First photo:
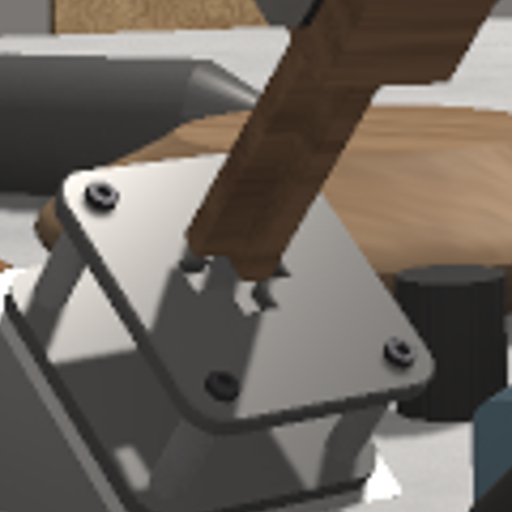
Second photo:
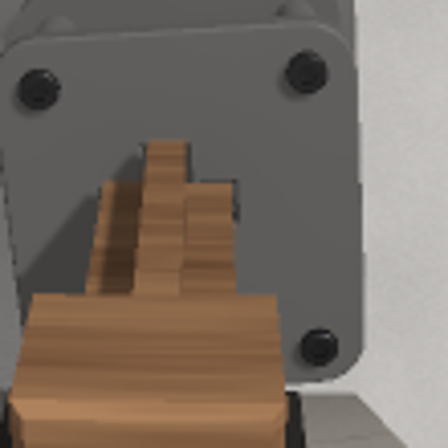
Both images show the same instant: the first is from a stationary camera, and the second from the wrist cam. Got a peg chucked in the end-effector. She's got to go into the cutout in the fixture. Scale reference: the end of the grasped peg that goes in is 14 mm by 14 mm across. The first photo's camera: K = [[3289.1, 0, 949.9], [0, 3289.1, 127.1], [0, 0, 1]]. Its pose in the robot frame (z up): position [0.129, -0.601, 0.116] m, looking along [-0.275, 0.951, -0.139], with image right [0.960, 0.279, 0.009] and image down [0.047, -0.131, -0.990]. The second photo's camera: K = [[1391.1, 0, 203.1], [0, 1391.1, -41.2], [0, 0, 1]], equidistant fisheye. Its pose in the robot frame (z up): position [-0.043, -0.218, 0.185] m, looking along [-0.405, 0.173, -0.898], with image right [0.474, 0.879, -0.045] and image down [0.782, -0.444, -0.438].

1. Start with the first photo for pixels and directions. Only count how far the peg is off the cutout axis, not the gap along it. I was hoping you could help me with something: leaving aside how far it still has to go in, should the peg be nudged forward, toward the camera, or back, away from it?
forward
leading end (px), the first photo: (234, 243)
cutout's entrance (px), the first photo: (234, 268)
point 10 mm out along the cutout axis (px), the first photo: (262, 218)
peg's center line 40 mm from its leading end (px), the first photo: (351, 34)
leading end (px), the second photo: (167, 199)
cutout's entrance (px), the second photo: (169, 207)
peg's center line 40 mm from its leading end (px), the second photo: (155, 393)
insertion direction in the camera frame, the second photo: [0.00, -0.24, 0.97]
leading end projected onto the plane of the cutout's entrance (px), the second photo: (168, 189)
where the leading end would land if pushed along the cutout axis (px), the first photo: (226, 256)
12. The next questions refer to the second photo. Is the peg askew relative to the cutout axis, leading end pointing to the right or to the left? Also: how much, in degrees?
0°
